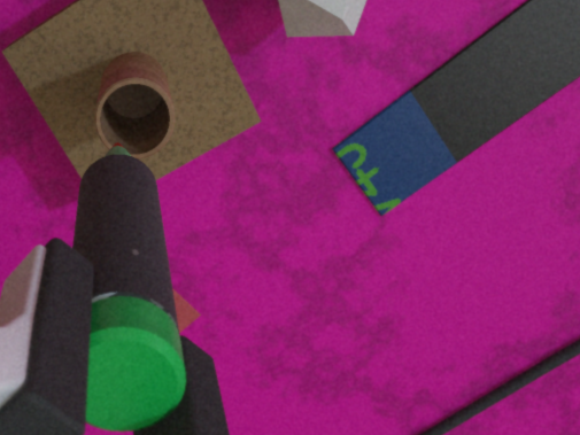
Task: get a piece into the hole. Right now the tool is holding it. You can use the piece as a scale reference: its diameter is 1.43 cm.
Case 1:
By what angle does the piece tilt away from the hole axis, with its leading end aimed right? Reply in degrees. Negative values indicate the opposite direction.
-1.2

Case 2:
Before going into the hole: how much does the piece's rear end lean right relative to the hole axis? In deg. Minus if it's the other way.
1.2

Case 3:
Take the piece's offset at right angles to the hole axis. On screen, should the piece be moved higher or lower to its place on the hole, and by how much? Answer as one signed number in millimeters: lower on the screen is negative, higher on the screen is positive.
+4.2 mm

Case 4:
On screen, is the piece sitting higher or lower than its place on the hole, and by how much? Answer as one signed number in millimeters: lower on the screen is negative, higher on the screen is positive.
-4.2 mm

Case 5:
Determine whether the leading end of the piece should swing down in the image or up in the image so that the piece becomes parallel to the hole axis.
Down

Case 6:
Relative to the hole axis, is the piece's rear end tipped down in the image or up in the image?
Down
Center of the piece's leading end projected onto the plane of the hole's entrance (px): [118, 138]
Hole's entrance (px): [134, 119]
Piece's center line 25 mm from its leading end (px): [118, 186]
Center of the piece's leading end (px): [117, 145]
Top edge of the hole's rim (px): [135, 83]
